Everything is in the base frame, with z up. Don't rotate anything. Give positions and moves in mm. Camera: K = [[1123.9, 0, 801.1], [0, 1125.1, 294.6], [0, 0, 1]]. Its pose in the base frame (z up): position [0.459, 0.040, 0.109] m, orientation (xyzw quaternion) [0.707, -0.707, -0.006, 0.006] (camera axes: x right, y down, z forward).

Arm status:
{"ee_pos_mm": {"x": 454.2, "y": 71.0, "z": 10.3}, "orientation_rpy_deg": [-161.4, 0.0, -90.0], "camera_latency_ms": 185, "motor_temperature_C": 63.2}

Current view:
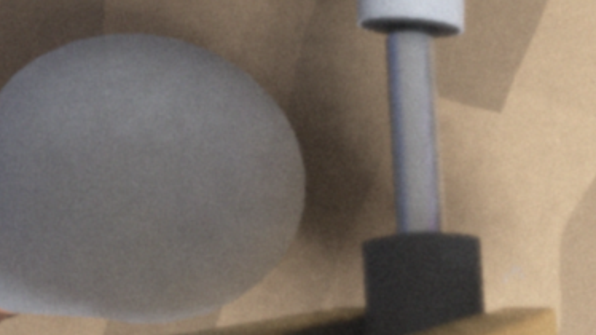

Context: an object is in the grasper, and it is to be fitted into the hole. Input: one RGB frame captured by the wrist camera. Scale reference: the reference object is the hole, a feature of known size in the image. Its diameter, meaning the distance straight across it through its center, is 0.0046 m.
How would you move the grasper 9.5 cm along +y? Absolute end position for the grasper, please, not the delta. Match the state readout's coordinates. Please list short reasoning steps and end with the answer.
Now at {"x": 454.2, "y": 71.0, "z": 10.3}
Move by {"x": 0.0, "y": 95.0, "z": 0.0}
x: 454.2 + 0.0 = 454.2
y: 71.0 + 95.0 = 166.0
z: 10.3 + 0.0 = 10.3
=> {"x": 454.2, "y": 166.0, "z": 10.3}
